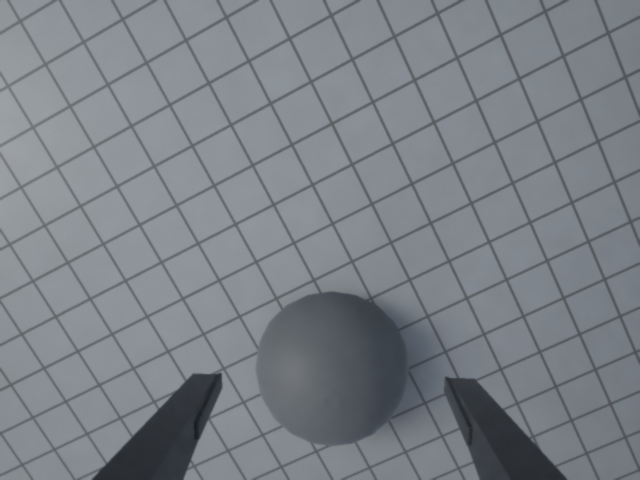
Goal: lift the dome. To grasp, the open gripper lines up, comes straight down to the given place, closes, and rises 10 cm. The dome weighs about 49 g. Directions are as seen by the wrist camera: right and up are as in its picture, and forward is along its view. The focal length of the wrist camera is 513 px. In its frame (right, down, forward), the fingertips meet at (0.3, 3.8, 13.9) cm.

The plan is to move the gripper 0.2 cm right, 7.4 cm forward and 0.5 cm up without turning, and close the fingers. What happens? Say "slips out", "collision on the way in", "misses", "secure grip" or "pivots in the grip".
slips out

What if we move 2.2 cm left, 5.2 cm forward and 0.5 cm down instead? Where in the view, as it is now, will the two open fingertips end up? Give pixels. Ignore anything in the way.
(189, 356) and (350, 359)
